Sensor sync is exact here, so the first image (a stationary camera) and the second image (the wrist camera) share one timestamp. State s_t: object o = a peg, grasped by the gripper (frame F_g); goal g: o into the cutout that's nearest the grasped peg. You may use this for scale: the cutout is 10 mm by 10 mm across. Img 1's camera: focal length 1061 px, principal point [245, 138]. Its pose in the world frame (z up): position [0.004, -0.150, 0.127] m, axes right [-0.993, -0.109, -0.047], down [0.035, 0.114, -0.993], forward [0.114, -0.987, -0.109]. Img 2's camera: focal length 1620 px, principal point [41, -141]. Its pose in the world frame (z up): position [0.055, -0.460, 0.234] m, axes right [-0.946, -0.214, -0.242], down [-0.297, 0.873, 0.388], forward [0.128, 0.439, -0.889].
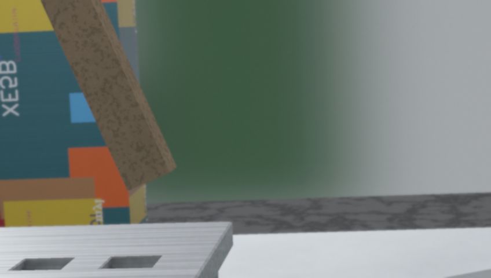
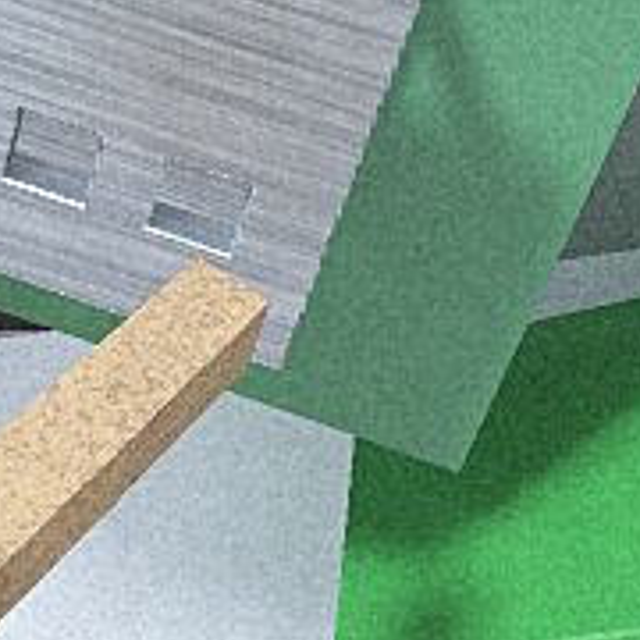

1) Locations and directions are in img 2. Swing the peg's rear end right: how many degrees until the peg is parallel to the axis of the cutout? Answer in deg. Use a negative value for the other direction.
22
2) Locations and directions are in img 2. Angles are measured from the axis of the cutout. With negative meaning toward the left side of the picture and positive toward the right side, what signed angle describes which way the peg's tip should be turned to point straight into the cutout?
-22°
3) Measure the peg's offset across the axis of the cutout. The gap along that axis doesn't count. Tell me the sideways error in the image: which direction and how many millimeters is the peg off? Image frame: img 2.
Right, 5.2 mm
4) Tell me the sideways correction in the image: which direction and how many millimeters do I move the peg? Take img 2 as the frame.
Left, 5.2 mm
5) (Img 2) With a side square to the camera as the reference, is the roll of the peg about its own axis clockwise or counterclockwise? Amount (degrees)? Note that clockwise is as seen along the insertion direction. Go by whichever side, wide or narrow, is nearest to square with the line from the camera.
counterclockwise, 22°
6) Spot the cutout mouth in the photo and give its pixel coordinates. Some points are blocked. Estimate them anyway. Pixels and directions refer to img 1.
[130, 261]
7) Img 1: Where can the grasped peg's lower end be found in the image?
[152, 178]
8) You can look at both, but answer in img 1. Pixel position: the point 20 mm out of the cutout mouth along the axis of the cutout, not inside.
[124, 159]
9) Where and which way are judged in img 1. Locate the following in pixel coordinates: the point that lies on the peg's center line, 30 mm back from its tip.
[87, 35]
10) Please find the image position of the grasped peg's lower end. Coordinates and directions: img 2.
[223, 311]
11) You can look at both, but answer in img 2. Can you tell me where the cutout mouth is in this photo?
[199, 208]
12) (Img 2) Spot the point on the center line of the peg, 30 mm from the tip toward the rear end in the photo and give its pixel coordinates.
[61, 465]
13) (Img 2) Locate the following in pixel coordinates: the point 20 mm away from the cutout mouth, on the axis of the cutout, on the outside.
[169, 320]
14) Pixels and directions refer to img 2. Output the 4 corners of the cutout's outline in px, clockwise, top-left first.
[168, 159], [253, 187], [229, 256], [146, 227]
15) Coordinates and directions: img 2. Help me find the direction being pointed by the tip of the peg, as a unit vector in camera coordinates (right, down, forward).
[0.57, -0.24, 0.78]
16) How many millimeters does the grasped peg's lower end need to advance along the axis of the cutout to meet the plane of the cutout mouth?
16.1 mm
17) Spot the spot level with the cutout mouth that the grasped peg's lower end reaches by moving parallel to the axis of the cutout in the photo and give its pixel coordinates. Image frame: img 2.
[243, 221]
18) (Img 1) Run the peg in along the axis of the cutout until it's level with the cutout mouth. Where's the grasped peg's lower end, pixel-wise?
[157, 261]
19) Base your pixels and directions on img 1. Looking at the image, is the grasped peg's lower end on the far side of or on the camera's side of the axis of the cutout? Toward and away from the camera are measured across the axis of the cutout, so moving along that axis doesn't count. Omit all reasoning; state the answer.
camera's side
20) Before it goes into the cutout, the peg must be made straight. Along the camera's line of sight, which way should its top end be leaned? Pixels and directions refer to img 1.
Toward the camera
